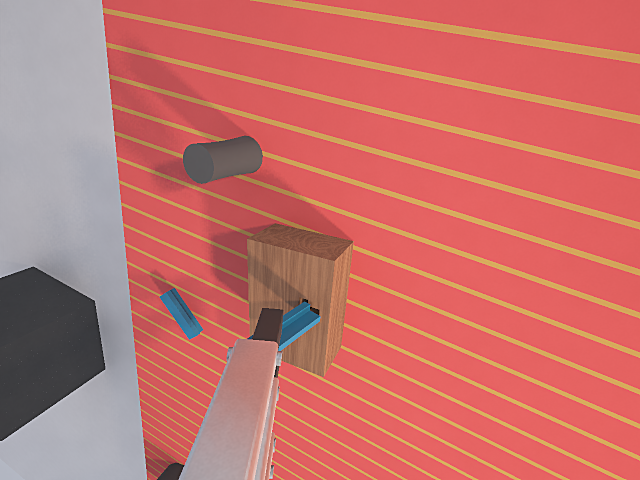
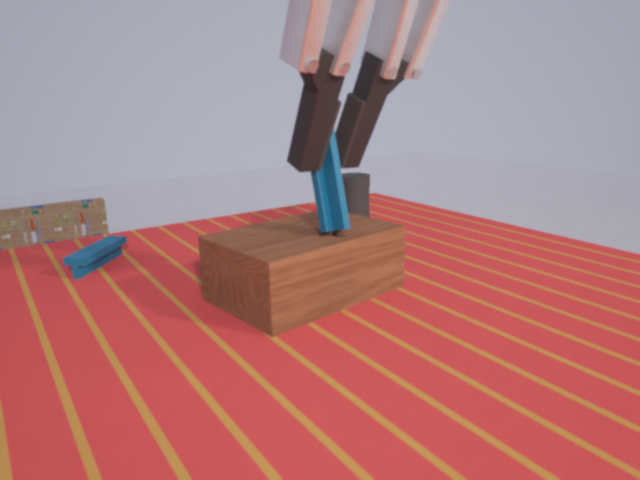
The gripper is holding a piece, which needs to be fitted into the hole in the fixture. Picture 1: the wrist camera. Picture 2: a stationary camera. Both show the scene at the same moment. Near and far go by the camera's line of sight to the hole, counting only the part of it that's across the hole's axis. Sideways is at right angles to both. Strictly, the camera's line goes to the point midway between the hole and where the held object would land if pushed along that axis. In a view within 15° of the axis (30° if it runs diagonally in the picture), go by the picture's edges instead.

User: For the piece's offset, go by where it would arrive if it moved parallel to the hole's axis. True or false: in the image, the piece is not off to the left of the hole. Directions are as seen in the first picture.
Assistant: True
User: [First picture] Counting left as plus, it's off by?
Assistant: -2.8 mm
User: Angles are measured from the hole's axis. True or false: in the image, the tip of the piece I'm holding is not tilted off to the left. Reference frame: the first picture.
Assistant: True
